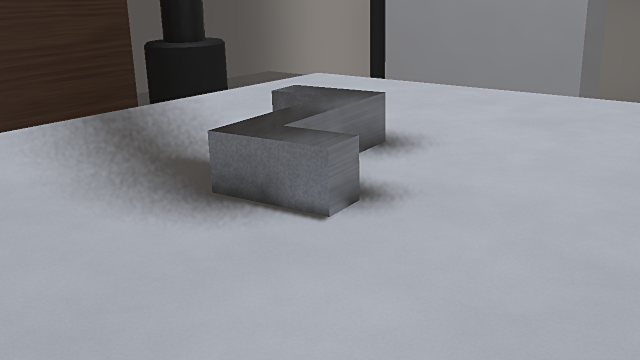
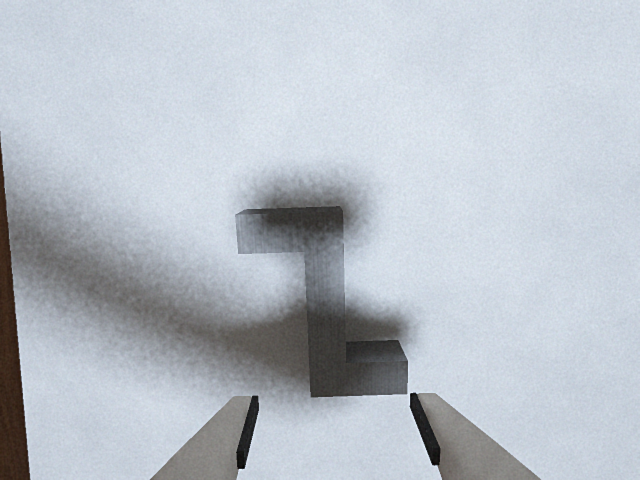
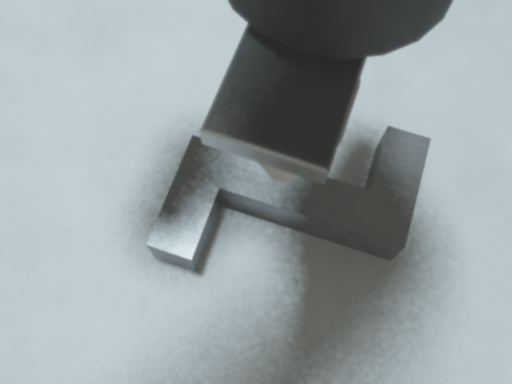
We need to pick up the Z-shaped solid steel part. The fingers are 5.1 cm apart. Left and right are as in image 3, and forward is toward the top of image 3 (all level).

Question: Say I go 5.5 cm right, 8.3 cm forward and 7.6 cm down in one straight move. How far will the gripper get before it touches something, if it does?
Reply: All the way
